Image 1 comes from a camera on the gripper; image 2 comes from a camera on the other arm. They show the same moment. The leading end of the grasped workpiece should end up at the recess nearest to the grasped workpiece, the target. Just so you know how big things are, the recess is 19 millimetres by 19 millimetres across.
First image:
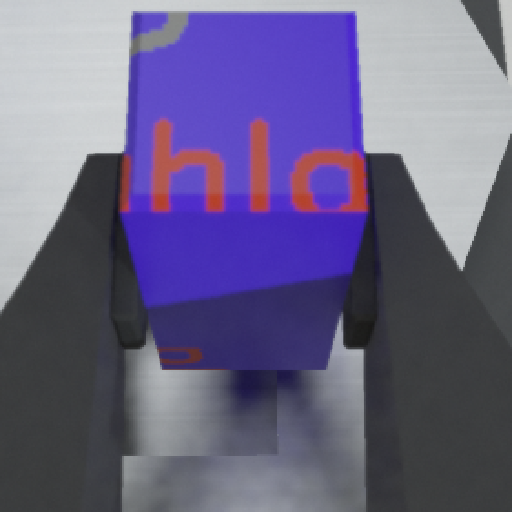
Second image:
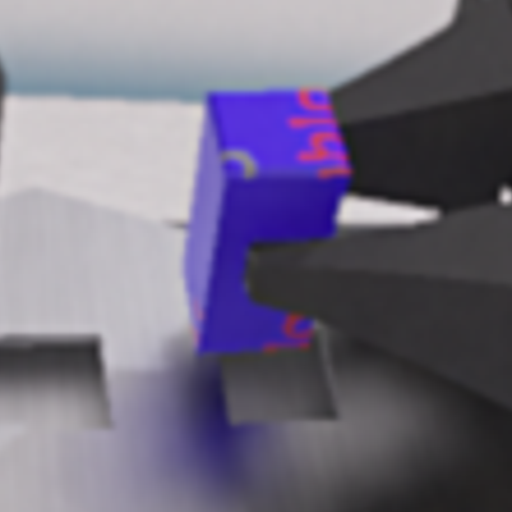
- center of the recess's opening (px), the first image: (198, 376)
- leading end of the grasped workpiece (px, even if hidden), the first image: (244, 297)
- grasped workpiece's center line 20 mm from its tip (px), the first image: (244, 221)
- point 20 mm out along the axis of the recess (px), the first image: (183, 331)
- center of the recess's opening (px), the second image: (278, 374)
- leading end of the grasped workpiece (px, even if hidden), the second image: (243, 310)
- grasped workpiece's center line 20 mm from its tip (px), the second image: (258, 227)
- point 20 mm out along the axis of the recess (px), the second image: (303, 299)
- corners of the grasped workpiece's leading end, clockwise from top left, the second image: (187, 275), (282, 271), (300, 346), (200, 352)
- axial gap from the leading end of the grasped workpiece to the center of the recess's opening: 9.9 mm
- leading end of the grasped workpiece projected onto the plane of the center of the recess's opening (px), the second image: (232, 346)
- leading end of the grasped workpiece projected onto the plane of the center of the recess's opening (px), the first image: (246, 322)
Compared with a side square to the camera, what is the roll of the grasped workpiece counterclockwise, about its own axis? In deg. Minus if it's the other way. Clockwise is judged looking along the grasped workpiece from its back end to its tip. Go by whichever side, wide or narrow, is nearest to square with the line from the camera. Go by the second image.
17
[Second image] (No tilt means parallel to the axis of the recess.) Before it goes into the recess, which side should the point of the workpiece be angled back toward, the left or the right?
It should be angled back toward the left.
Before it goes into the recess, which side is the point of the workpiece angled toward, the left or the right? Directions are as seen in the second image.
It's angled toward the right.
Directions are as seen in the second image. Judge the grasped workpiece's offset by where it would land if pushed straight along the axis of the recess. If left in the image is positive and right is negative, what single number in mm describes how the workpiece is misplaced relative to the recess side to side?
+8.6 mm
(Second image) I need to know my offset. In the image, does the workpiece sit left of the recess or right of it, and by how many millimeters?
Left of it, 8.6 mm
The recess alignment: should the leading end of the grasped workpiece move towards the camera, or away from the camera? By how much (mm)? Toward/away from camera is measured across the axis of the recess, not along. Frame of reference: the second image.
2.7 mm towards
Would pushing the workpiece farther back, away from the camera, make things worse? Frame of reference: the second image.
Yes
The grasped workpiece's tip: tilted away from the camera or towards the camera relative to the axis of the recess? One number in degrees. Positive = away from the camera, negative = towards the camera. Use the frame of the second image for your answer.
-1
